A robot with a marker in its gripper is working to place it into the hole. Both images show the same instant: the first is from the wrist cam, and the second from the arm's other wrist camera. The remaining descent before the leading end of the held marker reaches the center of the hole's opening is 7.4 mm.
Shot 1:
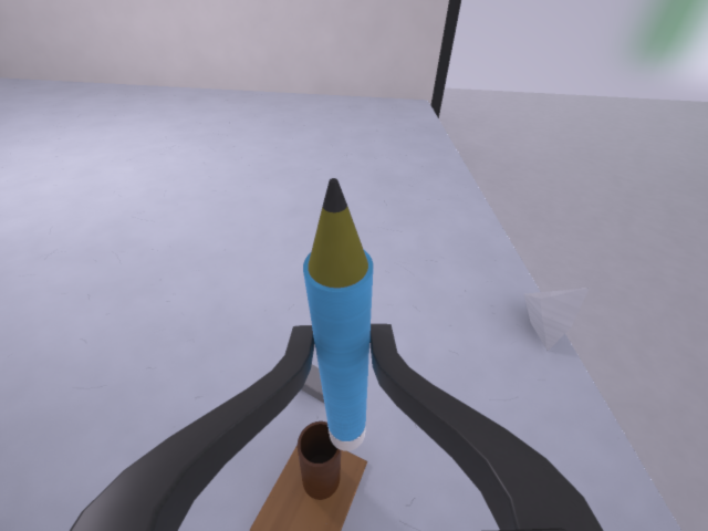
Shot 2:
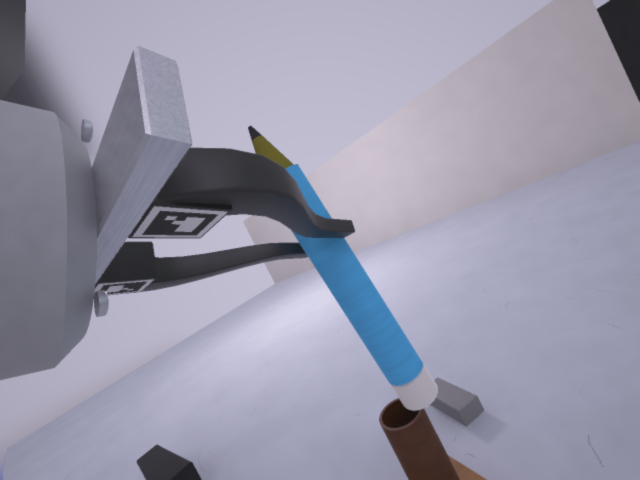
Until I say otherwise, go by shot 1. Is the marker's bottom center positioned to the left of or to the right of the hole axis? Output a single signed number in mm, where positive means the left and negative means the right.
-14.3
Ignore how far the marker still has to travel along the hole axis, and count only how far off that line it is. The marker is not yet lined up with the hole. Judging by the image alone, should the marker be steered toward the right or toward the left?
Toward the left
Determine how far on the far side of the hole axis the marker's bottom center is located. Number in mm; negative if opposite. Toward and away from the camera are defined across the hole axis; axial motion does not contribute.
+1.9
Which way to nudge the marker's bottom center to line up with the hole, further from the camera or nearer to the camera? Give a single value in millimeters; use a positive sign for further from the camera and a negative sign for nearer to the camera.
-1.9
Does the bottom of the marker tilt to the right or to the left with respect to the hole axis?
Right
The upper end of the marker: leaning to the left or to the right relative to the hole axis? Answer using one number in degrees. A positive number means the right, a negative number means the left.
-2.9
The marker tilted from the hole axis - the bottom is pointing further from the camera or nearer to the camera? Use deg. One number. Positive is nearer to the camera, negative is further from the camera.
-5.2
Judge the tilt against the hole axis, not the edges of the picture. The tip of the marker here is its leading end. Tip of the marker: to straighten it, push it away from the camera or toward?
Toward
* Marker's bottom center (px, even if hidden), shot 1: (347, 432)
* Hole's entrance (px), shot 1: (319, 442)
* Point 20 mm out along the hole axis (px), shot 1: (318, 424)
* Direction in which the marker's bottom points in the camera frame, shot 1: [0.00, 0.71, 0.71]
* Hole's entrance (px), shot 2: (400, 412)
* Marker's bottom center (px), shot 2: (420, 396)
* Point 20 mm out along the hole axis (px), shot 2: (382, 376)
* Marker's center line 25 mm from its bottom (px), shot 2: (393, 352)
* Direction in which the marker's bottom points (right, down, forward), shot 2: [0.54, 0.84, 0.07]
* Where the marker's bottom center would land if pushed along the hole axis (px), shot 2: (427, 409)
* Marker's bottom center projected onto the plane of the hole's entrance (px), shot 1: (347, 438)
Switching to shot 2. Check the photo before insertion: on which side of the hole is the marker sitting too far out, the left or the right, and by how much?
The right, 12.4 mm
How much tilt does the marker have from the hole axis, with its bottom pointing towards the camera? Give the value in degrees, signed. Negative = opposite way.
-2.3
